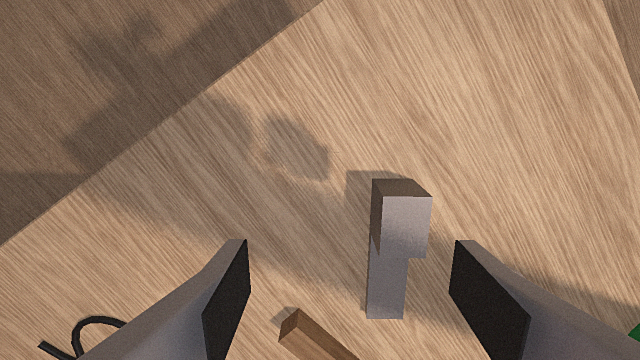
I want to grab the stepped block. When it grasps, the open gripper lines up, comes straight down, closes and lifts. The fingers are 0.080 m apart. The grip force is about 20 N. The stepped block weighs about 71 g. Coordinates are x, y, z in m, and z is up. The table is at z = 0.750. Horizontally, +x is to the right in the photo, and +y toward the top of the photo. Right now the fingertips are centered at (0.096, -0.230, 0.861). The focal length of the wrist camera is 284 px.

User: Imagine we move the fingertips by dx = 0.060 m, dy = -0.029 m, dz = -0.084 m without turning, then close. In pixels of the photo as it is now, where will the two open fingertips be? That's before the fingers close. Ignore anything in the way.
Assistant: (366, 236) and (481, 236)

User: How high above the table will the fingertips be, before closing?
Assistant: 0.028 m

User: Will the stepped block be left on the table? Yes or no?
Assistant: No

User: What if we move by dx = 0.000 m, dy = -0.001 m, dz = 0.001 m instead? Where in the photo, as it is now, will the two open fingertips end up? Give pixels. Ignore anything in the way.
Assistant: (249, 268) and (452, 269)

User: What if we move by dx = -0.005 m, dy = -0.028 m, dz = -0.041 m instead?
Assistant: (261, 269) and (404, 270)

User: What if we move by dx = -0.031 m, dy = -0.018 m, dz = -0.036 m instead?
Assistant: (211, 258) and (360, 259)

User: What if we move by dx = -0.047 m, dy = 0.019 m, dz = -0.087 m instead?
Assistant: (210, 168) and (328, 168)
